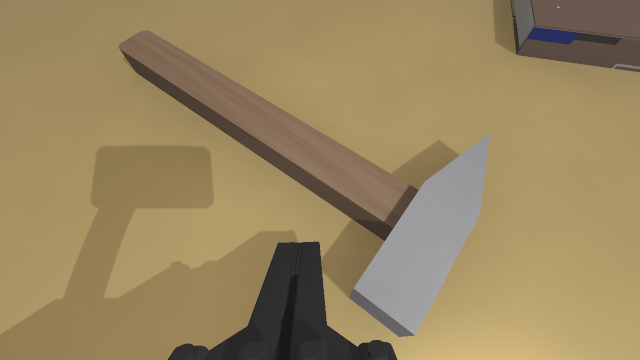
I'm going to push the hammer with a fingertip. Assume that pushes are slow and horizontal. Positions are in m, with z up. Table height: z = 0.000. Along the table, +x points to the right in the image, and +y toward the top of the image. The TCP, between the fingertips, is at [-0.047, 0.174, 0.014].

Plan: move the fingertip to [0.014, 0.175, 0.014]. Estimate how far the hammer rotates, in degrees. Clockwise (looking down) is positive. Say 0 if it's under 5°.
-42

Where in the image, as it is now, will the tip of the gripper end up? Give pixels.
[448, 266]
